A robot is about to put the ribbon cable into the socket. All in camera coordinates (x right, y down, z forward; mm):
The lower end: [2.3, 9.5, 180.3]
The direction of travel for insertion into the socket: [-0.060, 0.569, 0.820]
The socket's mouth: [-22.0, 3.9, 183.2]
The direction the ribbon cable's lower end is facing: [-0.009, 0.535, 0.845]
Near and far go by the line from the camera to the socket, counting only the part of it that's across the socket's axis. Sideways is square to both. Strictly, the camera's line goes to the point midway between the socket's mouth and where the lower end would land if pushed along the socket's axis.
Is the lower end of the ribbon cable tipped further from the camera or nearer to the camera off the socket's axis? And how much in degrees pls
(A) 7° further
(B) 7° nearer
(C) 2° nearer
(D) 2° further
D

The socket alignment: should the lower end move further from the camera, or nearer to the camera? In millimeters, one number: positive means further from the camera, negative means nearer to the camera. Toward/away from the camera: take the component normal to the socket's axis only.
6

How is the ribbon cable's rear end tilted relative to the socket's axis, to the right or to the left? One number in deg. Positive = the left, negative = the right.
3

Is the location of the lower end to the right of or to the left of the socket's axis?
Right
